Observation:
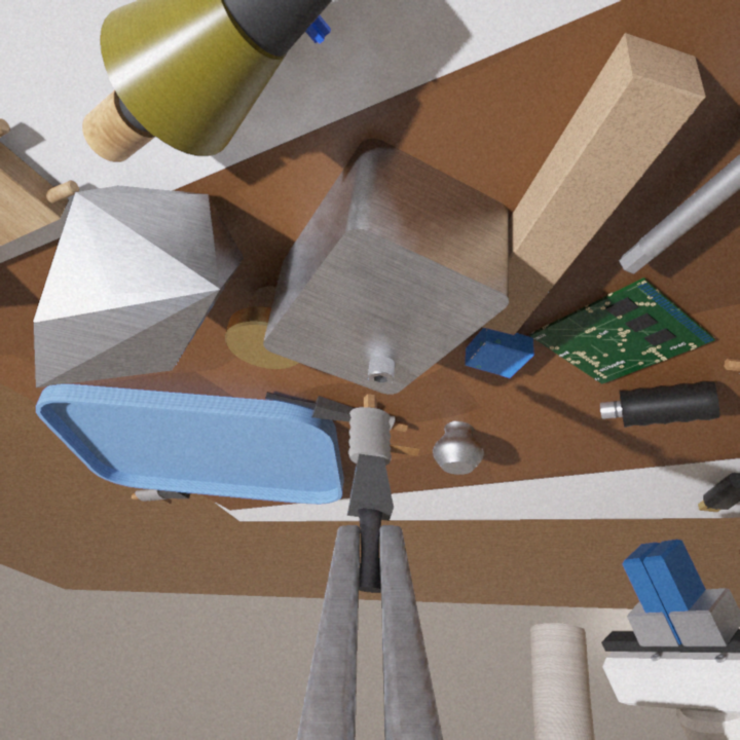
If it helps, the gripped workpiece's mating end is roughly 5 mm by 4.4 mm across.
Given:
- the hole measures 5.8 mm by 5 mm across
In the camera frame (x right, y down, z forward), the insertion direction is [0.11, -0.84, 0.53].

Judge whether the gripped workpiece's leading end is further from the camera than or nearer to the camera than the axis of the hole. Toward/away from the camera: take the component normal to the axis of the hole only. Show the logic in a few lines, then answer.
Tip at (370, 398), hole at (380, 379)
Gap along the axis ≈ 5.5 mm
Pushed straight in, it lands at (371, 385)
Its miss has a component of 7.7 px further from the camera
Scale that way ≈ 1.35 px/mm
Offset = 7.7 / 1.35 = 5.7 mm
Answer: further
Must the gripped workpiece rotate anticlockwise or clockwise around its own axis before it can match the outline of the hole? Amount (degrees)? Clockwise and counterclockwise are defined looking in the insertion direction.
Unclear from this view: probably between 25° clockwise and 10° anticlockwise. I'd look again from closer, or from another side.
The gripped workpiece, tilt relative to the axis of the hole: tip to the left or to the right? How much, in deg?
5° left
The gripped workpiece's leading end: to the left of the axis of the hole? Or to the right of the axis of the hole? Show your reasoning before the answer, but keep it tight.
Tip at (370, 398), hole at (380, 379)
Gap along the axis ≈ 5.5 mm
Pushed straight in, it lands at (371, 385)
Its miss has a component of 7.9 px to the left
Scale that way ≈ 2.62 px/mm
Offset = 7.9 / 2.62 = 3.0 mm
Answer: left
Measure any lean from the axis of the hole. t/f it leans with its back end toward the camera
true
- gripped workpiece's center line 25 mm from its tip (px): (370, 445)
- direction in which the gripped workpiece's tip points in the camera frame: [0.00, -0.63, 0.78]
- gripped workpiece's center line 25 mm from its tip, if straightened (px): (362, 458)
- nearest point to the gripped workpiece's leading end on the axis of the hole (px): (379, 391)
